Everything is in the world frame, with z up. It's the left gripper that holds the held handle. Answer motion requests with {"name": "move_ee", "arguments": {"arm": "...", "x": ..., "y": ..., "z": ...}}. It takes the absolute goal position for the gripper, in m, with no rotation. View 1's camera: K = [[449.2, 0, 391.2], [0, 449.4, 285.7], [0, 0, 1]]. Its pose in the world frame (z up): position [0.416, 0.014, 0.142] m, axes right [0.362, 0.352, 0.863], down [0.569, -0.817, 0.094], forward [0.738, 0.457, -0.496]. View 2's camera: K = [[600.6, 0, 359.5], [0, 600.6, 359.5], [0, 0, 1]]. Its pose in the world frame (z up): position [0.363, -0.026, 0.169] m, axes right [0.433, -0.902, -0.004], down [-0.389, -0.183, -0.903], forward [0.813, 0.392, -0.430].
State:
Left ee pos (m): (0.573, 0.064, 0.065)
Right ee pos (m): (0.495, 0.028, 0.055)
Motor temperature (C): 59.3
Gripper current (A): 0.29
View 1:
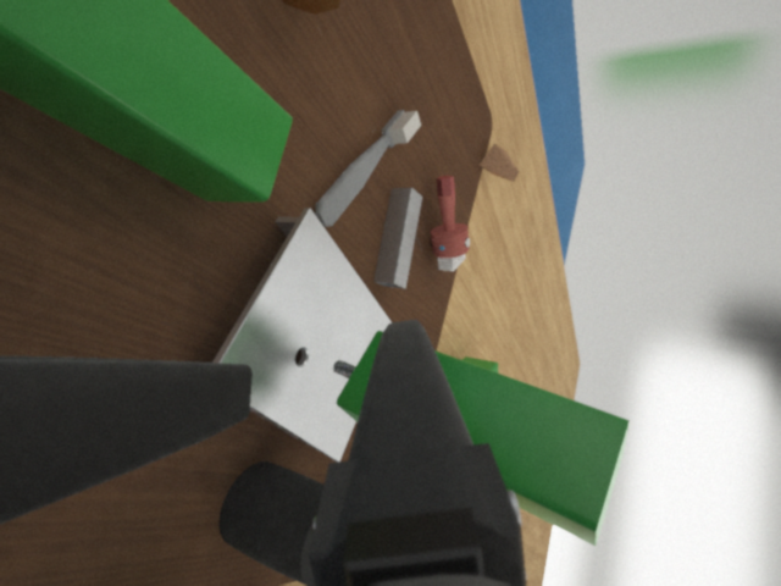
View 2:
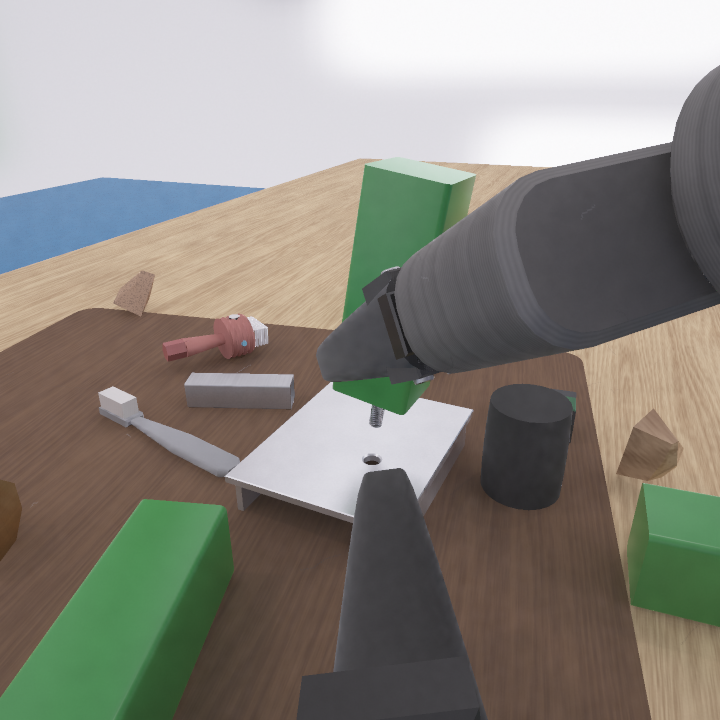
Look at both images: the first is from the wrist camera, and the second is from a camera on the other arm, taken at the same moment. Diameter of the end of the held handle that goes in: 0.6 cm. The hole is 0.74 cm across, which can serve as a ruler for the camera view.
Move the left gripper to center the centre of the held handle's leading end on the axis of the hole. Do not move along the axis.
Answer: {"name": "move_ee", "arguments": {"arm": "left", "x": 0.564, "y": 0.061, "z": 0.065}}
